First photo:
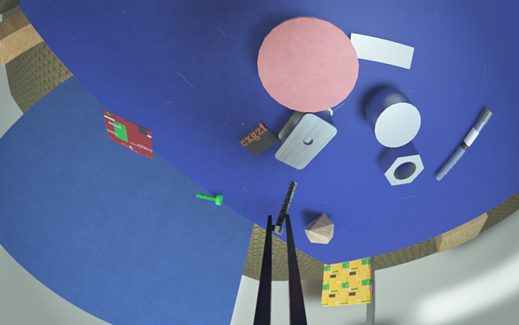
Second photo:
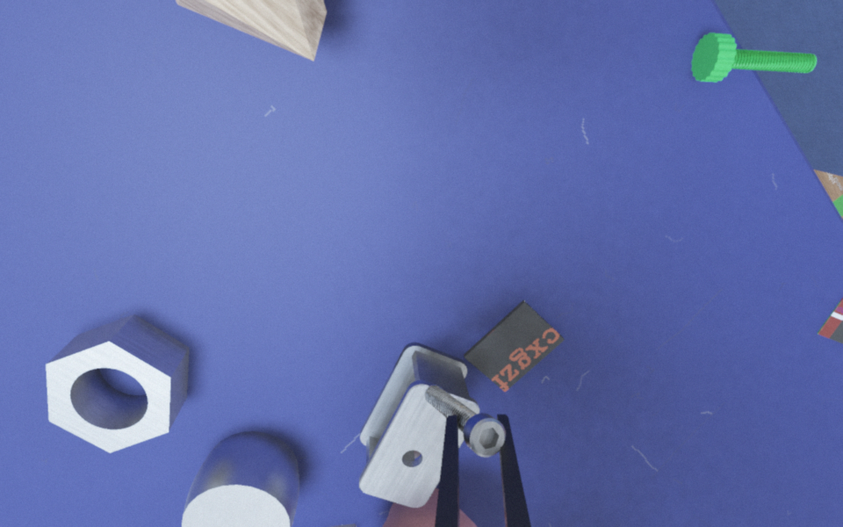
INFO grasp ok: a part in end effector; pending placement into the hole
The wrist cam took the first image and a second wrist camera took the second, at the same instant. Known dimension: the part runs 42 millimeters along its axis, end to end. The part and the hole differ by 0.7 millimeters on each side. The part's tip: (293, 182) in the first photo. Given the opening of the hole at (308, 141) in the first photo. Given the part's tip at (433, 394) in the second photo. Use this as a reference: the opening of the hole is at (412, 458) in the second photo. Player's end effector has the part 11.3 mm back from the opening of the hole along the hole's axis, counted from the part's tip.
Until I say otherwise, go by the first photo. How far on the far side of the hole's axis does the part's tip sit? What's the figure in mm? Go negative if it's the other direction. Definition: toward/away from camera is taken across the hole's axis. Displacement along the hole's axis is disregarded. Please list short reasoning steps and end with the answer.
The first photo: leading end at (293, 182), hole at (308, 141)
The second photo: leading end at (433, 394), hole at (412, 458)
Let g be the gap along the axis, d the offset away from the first photo's camera, and s the offset to the right in the first photo
s ≈ -9.4 mm
In the first photo it looks 32.9 mm out along the axis: 0.62 g + 0.79 d + 0.04 s = 32.9
In the second photo it looks -18.1 mm out along the axis: 0.66 g - 0.76 d + 0.02 s = -18.1
Solving: g = 11.2 mm, d = 33.3 mm
So: 33.3

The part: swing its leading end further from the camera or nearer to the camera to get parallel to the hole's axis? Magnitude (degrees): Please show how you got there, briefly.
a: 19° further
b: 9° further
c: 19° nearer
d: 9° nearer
If it were straight, the part would be seen about 51° from end-on
It's seen about 70° from end-on
Its tail end leans 70 - 51 = 19° further from the camera, so its leading end points nearer to the camera
So: a

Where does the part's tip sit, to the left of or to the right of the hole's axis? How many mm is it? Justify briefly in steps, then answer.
Leading end at (293, 182), hole at (308, 141)
Gap along the axis ≈ 11.3 mm
Pushed straight in, it lands at (294, 172)
Its miss has a component of 12.0 px to the left
Scale that way ≈ 1.28 px/mm
Offset = 12.0 / 1.28 = 9.4 mm
So: left, 9.4 mm
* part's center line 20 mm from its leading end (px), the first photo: (285, 205)
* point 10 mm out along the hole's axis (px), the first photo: (308, 150)
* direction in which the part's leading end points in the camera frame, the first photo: [0.37, -0.85, 0.38]
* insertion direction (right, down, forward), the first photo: [0.18, -0.70, 0.69]
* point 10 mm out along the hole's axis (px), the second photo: (414, 479)
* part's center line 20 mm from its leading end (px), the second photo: (455, 412)
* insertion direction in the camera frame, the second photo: [-0.09, -0.35, 0.93]
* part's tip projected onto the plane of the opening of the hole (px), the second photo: (429, 374)
